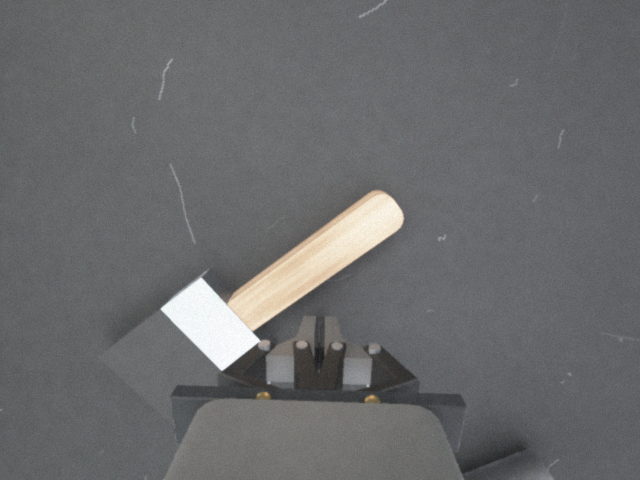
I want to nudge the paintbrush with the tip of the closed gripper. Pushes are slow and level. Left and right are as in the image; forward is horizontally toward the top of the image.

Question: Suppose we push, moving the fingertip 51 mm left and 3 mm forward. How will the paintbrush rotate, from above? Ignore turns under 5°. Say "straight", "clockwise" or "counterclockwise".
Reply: straight

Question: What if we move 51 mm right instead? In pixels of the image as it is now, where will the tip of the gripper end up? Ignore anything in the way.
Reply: (423, 328)
